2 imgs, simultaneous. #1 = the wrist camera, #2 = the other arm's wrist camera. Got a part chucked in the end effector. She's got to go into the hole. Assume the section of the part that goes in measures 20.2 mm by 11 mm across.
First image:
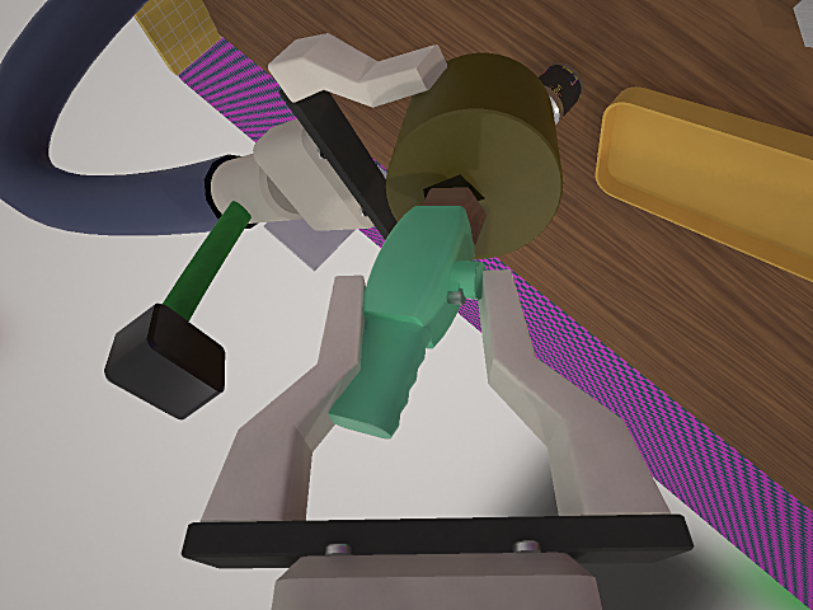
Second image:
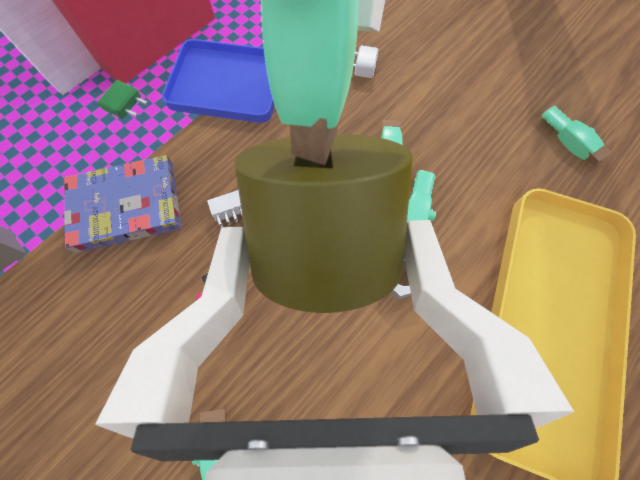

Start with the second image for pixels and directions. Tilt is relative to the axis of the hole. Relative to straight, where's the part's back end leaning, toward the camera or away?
It's leaning toward the camera.
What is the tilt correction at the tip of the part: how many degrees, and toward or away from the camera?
15° toward the camera
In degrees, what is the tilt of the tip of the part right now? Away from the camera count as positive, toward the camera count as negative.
+15°
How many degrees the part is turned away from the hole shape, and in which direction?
12° clockwise
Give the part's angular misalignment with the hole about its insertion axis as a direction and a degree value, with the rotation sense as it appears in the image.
clockwise 12 deg
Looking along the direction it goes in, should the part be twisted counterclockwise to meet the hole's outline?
Yes.
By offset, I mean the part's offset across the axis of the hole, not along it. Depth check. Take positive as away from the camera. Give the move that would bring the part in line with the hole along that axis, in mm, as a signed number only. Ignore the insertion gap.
-2
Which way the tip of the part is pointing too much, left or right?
It points too much to the left.
